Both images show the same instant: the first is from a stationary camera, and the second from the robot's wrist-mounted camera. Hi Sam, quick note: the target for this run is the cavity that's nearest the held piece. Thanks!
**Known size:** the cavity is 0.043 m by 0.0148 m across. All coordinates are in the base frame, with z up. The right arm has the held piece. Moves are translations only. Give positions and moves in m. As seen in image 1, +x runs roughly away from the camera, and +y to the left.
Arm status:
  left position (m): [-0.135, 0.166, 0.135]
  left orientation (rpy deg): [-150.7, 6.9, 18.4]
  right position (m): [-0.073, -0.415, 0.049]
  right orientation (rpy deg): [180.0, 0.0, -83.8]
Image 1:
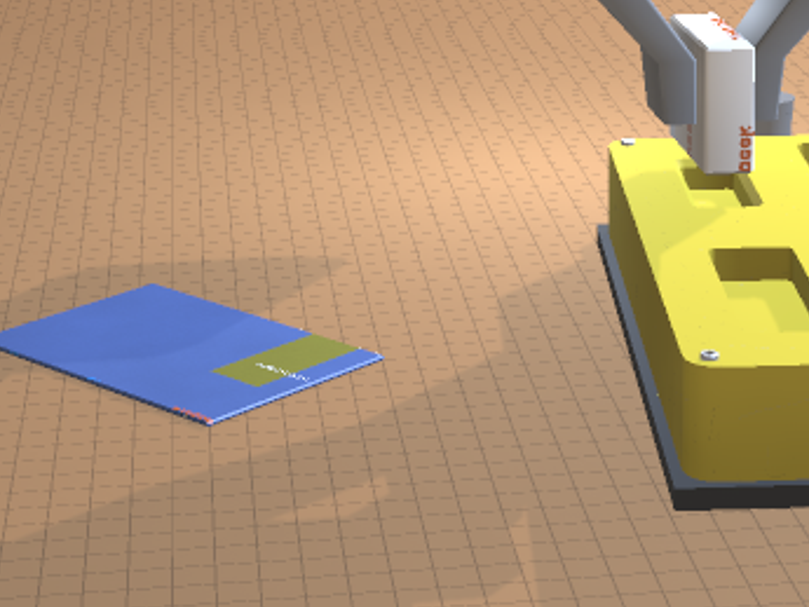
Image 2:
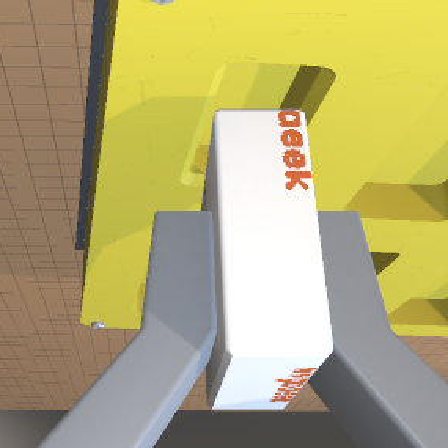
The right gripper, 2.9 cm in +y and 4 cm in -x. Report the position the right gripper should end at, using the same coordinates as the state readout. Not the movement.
[-0.113, -0.386, 0.049]
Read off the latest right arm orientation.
[180.0, 0.0, -83.8]
